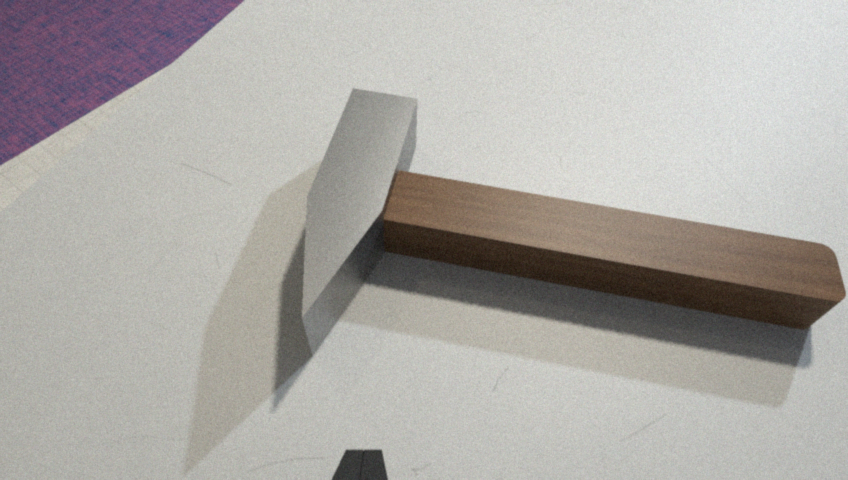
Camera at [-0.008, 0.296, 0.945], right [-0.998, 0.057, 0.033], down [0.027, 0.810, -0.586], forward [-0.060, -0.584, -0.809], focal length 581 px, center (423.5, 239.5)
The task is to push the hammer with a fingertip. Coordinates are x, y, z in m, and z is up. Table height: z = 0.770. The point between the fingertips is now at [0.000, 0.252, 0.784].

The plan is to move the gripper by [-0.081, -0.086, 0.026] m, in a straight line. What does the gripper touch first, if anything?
Nothing

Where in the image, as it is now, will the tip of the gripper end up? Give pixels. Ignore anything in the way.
[609, 156]
